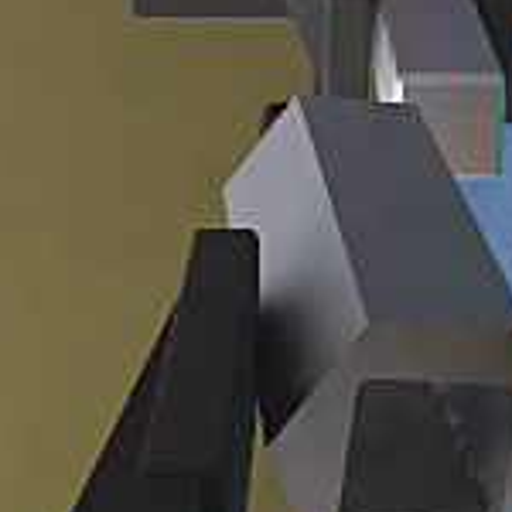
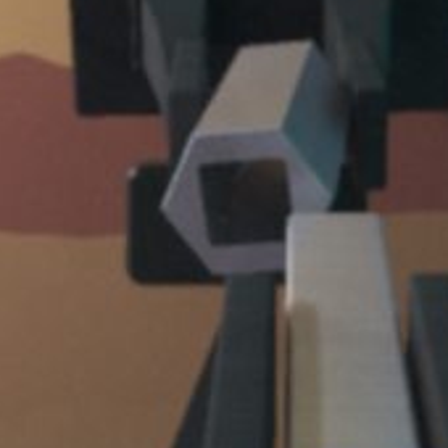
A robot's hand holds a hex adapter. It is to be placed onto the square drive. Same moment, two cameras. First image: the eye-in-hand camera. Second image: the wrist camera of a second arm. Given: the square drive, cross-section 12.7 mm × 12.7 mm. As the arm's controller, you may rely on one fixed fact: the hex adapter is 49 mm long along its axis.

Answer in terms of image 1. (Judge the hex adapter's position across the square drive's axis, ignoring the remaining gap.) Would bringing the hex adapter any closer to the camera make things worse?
No
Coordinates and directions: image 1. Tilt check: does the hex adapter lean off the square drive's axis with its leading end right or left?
Left
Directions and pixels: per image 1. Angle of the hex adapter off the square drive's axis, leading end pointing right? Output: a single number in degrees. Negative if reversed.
-6
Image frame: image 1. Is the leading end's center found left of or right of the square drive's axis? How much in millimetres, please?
12.8 mm left
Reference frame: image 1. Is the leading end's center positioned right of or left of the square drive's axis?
Left
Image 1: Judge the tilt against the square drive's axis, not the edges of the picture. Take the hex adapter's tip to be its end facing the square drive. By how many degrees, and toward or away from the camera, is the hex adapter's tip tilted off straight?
2 degrees, toward the camera.
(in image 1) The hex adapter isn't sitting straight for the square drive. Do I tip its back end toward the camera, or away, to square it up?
Toward
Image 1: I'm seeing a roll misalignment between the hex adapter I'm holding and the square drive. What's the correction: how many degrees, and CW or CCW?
7° CCW
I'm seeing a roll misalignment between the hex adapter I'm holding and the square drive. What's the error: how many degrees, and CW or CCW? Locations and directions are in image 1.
7° CW
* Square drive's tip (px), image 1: (449, 129)
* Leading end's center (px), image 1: (342, 196)
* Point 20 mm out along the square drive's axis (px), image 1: (468, 201)
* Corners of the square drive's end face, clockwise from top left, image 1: (402, 84), (498, 85), (494, 174), (400, 174)
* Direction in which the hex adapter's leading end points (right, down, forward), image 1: [-0.12, -0.27, 0.95]
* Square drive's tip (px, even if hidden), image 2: (334, 254)
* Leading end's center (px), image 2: (246, 202)
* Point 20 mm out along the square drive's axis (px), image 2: (330, 202)
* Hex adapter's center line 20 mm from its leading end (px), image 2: (264, 156)
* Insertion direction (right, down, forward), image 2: [0.00, 0.29, -0.96]
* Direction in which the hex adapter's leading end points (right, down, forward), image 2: [-0.10, 0.30, -0.95]
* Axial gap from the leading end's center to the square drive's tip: 11.5 mm
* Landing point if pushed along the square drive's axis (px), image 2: (243, 233)
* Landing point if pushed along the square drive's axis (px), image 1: (338, 155)
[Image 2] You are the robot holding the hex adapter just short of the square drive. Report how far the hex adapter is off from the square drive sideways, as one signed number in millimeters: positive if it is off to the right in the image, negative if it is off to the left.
-12.5 mm
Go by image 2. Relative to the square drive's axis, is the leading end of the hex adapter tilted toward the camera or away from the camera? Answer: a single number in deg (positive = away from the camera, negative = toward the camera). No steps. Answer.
1
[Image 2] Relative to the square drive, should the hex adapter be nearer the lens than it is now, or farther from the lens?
Farther
